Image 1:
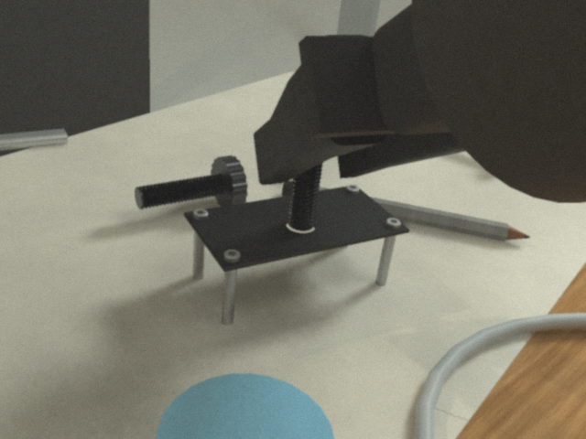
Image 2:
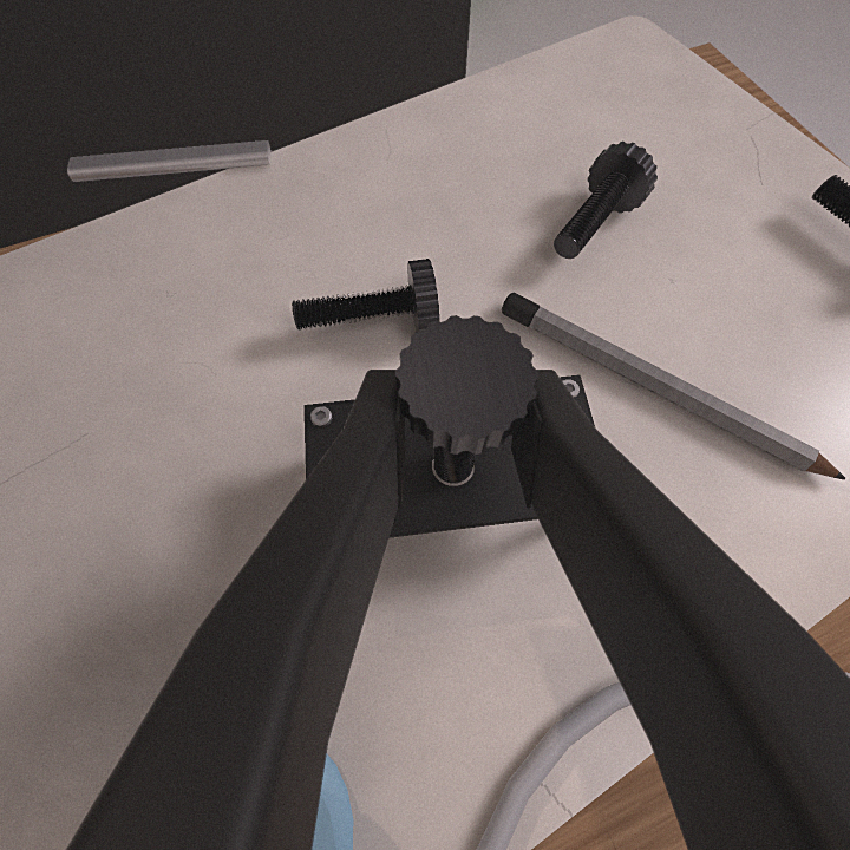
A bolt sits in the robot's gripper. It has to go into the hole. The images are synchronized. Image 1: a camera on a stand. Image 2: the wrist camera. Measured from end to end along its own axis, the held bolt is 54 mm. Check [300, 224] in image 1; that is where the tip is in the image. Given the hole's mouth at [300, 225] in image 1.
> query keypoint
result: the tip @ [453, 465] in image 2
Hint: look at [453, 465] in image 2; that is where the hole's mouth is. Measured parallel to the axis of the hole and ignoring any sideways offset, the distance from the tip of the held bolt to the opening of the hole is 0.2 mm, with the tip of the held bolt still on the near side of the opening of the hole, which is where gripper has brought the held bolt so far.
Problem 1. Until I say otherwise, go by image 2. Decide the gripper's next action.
It's lined up and straight, so slide it straight in.
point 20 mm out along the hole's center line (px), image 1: [306, 184]
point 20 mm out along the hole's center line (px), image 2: [457, 439]
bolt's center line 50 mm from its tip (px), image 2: [465, 383]
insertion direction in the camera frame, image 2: [0.00, 0.41, 0.91]
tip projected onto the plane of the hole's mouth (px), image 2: [453, 465]
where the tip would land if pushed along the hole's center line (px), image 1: [300, 225]
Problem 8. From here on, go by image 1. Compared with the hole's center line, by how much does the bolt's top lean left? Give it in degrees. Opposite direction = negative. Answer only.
0.0
